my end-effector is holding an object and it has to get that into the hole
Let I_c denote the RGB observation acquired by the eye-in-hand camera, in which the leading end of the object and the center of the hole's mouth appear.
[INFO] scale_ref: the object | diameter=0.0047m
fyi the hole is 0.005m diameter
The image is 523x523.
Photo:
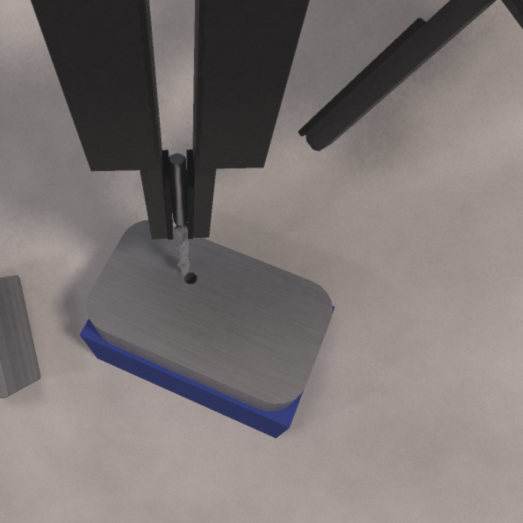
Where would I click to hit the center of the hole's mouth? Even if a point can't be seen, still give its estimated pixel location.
[190, 277]
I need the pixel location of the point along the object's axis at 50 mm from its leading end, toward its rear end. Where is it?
[178, 190]
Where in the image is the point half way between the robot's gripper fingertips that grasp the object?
[180, 222]
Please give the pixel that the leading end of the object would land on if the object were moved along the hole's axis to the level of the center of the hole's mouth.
[183, 271]
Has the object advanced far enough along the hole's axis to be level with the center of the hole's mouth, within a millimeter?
Yes
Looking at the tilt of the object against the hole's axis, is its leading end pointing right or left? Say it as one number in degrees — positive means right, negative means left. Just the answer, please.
-0.7
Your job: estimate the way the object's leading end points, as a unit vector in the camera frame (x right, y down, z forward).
[-0.02, 0.39, 0.92]
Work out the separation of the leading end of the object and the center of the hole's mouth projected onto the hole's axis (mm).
0.3 mm
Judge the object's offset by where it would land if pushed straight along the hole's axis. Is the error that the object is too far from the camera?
Yes
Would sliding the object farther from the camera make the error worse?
Yes
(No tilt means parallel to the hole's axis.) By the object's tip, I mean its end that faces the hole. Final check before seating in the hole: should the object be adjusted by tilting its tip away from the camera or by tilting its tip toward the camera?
It should be adjusted by tilting its tip 2.5° away from the camera.
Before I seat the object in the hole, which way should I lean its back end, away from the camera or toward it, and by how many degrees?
Toward the camera, by 2.5 degrees.
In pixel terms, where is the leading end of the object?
[183, 271]
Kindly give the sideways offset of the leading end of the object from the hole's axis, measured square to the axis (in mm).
3.7 mm
